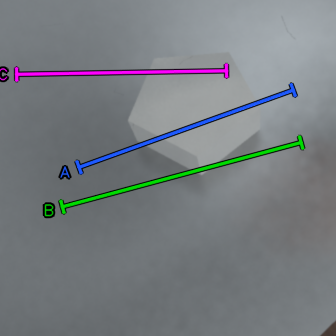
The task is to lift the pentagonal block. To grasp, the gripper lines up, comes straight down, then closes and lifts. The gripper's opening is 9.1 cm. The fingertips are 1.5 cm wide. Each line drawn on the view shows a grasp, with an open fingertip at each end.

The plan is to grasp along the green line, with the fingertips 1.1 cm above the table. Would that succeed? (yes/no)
no
